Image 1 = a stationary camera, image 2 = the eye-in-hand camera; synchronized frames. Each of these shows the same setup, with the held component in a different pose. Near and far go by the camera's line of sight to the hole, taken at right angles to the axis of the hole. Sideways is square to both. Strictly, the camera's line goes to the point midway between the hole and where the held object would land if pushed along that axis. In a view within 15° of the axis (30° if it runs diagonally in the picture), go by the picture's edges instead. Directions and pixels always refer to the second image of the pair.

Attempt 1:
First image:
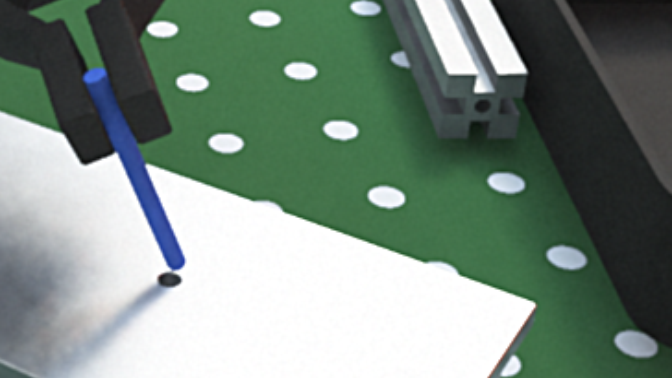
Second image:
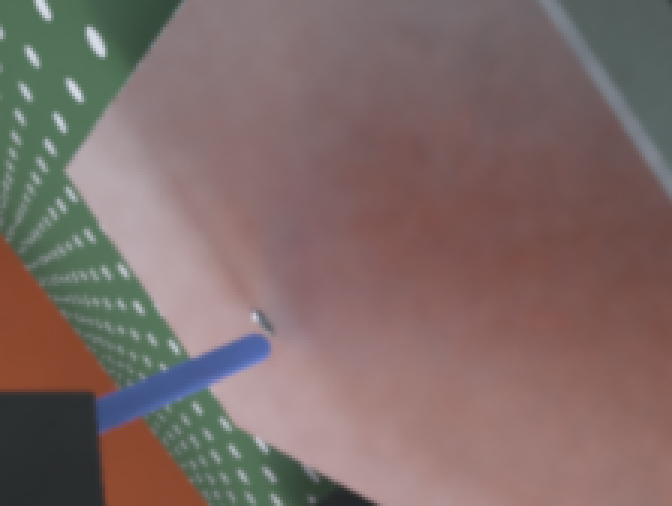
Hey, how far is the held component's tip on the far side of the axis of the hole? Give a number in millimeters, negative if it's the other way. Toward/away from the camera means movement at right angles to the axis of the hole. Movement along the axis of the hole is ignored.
1.2
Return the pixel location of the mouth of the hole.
(263, 322)
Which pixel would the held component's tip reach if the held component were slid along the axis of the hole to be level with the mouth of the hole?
(273, 339)
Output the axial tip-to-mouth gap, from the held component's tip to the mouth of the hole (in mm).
1.1

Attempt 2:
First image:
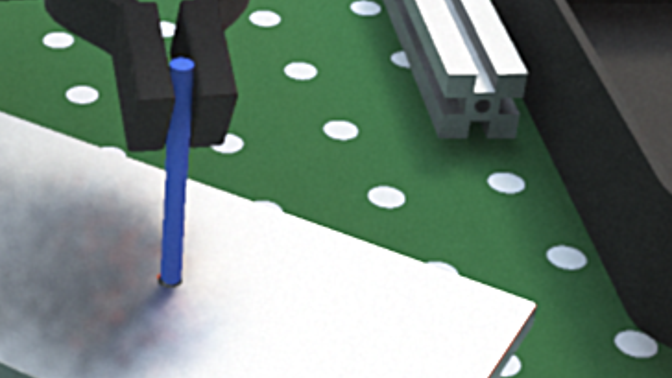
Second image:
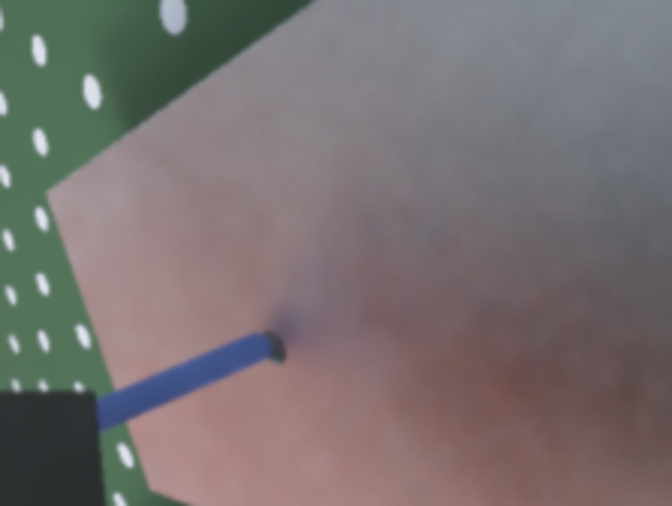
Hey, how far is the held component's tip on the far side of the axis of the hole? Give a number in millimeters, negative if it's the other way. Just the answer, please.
0.5
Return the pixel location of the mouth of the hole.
(272, 347)
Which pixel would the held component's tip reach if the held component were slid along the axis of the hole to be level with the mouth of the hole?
(267, 342)
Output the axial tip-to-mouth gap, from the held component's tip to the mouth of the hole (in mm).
0.2

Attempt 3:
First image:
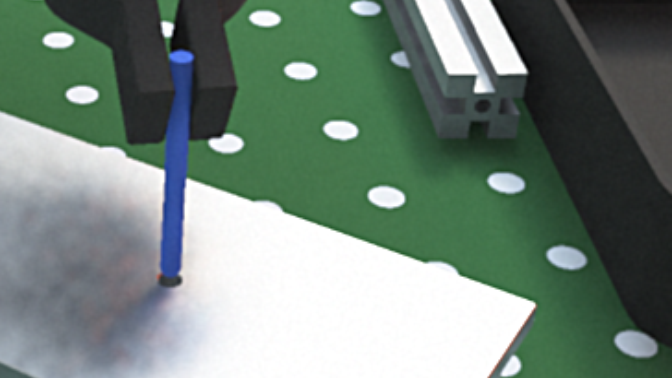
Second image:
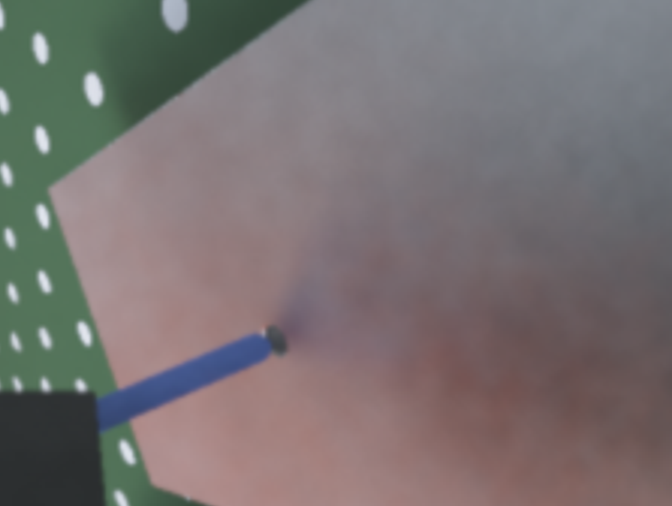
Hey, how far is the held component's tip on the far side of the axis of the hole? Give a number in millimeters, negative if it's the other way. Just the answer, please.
0.1
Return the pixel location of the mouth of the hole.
(274, 340)
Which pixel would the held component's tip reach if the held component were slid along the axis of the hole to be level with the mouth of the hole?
(273, 340)
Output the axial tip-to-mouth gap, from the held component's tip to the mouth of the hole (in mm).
1.2

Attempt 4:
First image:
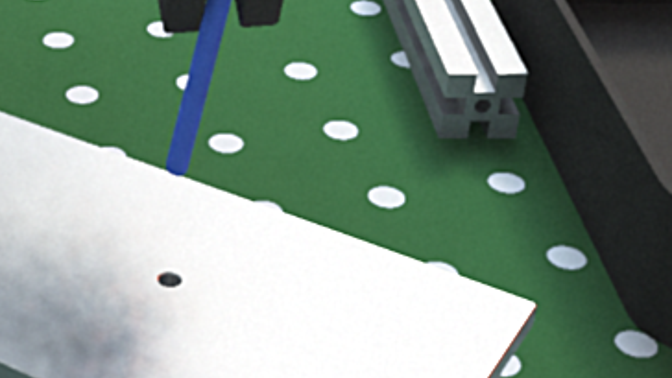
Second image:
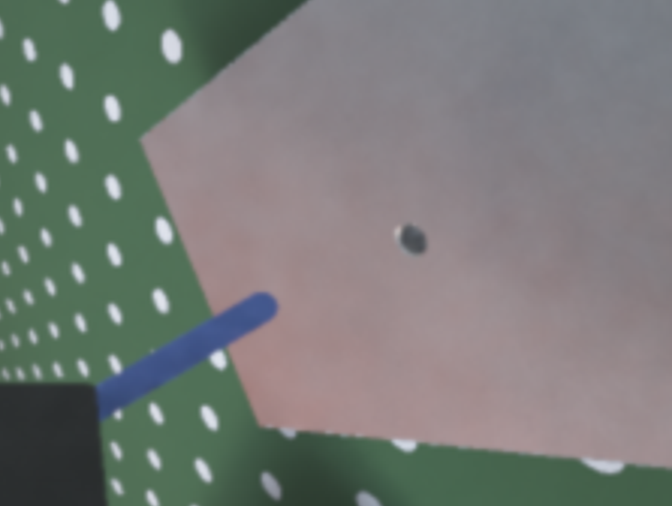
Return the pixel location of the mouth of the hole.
(411, 240)
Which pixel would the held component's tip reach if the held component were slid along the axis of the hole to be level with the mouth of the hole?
(410, 239)
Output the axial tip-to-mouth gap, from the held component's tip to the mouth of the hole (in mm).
26.3

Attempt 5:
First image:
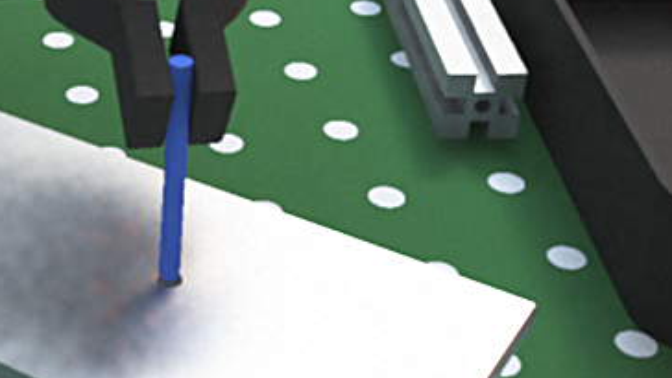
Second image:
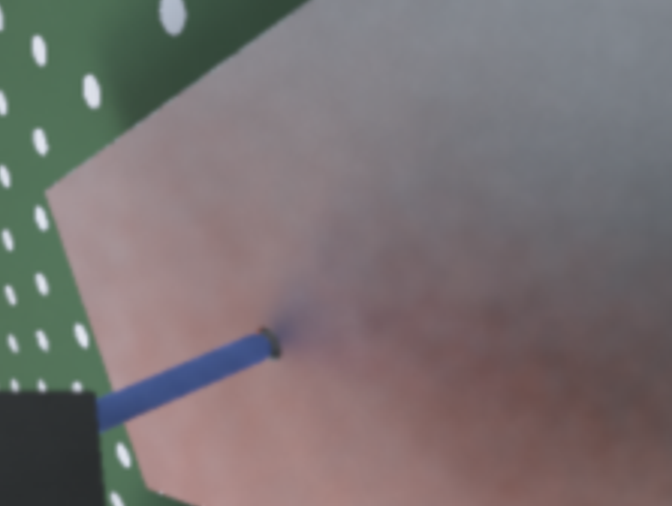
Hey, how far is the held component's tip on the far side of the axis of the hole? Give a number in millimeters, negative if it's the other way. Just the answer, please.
-0.1
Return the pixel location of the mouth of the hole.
(268, 344)
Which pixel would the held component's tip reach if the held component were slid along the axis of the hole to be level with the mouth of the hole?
(268, 342)
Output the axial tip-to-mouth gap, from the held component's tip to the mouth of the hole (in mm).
0.2
